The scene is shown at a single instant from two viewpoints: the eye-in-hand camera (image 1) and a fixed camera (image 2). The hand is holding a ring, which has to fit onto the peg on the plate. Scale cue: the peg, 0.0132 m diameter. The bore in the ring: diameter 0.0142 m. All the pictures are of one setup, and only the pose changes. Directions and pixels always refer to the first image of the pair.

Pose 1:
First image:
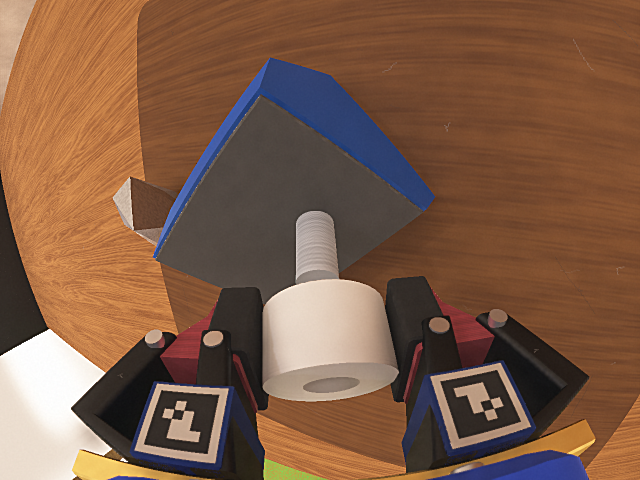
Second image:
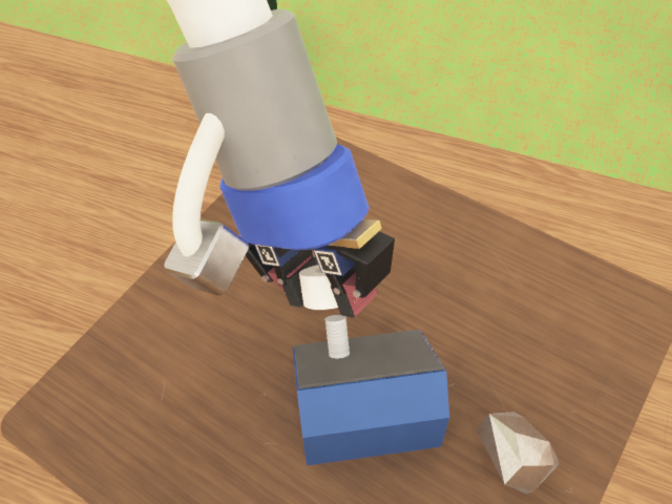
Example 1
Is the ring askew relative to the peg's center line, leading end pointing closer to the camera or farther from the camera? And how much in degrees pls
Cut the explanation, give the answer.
closer, 0.1 degrees
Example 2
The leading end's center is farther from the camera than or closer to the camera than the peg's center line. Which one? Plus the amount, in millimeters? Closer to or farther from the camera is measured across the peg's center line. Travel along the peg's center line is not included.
closer, 1.7 mm
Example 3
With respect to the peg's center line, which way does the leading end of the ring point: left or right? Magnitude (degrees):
left, 2.6 degrees
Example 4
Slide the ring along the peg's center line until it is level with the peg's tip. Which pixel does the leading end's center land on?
(321, 279)
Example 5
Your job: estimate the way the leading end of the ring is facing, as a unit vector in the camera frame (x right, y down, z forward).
[-0.09, -0.74, 0.66]

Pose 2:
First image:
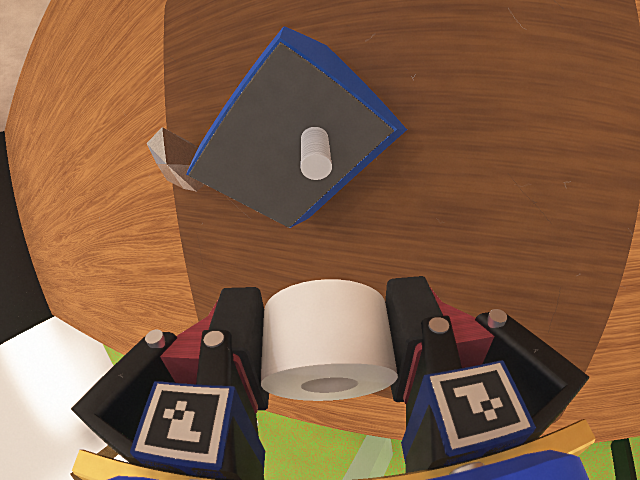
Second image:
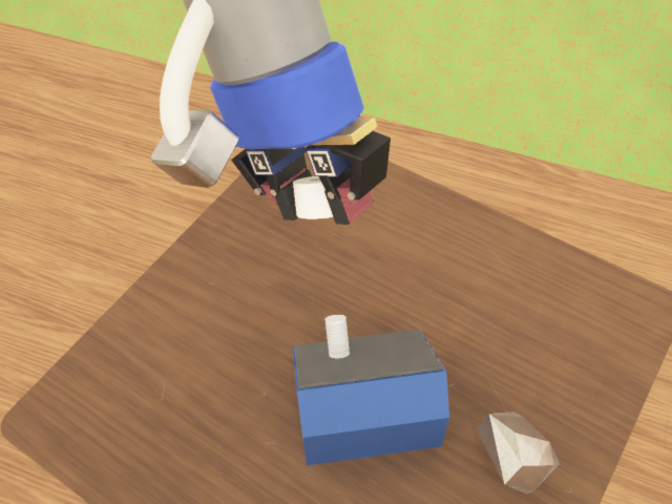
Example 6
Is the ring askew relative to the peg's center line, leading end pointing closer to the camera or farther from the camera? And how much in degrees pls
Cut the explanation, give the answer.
0.0 degrees
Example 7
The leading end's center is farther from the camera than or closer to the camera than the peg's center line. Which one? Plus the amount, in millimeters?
0.0 mm
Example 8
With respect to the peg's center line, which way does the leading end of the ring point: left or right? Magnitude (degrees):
0.0 degrees
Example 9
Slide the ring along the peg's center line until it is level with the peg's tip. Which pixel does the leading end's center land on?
(316, 167)
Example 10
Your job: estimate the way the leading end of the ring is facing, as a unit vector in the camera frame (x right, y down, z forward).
[-0.04, -0.74, 0.67]

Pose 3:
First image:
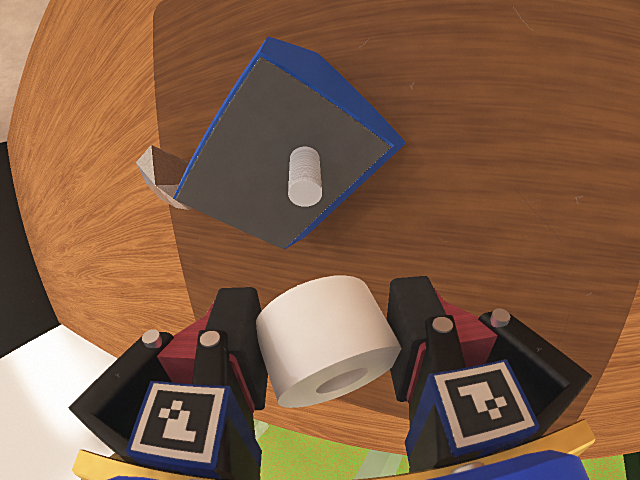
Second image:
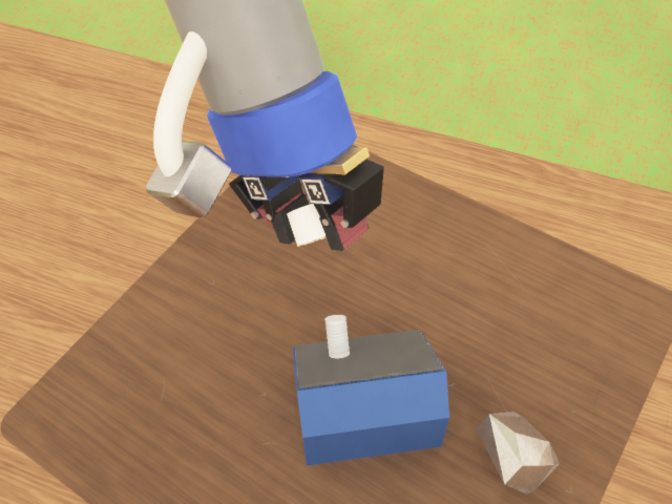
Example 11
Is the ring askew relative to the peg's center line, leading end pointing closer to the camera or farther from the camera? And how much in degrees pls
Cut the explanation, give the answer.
farther, 0.3 degrees
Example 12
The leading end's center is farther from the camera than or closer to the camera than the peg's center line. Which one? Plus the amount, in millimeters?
closer, 1.4 mm
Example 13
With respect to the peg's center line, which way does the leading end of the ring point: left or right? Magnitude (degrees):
left, 18.6 degrees
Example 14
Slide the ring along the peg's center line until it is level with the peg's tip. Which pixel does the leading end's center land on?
(309, 191)
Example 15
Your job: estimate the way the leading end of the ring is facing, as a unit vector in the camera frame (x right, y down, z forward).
[-0.36, -0.69, 0.62]

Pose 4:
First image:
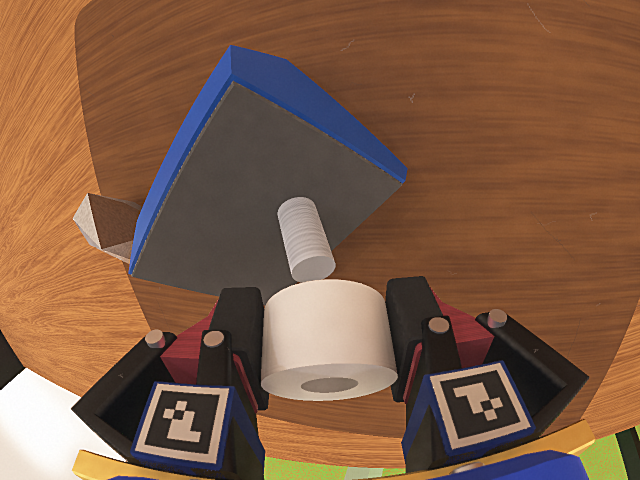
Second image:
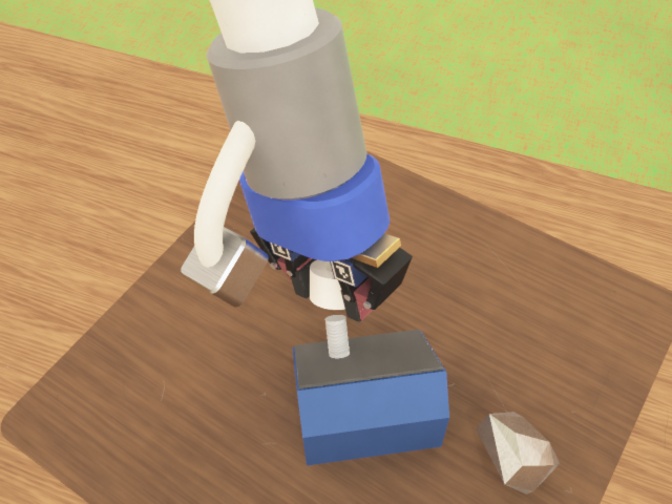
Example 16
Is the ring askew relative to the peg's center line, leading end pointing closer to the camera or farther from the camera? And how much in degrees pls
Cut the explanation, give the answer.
farther, 4.0 degrees
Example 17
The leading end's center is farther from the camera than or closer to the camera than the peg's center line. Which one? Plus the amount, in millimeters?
farther, 2.6 mm
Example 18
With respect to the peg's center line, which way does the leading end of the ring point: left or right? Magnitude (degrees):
right, 11.3 degrees
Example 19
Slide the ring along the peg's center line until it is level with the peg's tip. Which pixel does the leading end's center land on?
(314, 275)
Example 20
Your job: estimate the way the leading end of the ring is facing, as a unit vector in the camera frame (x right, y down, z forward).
[-0.04, -0.74, 0.67]

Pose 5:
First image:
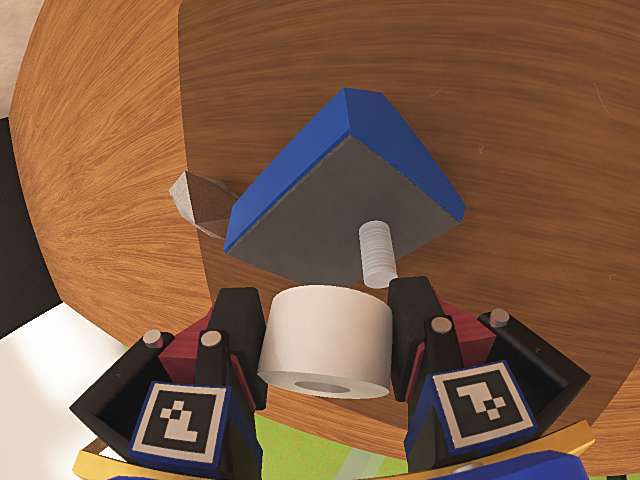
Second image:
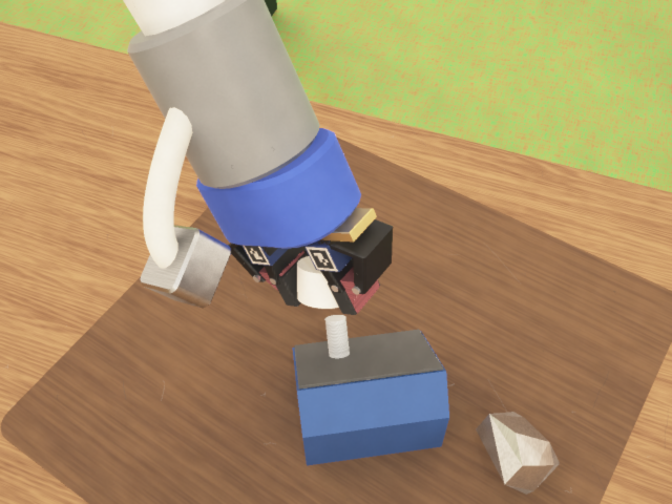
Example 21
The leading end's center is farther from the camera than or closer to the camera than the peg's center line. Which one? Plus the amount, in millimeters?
closer, 27.7 mm
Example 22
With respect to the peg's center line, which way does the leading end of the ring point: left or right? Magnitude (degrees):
right, 8.3 degrees
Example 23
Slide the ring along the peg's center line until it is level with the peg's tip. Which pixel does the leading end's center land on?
(329, 242)
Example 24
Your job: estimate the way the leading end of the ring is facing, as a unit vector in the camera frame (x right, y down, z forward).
[0.13, -0.80, 0.58]
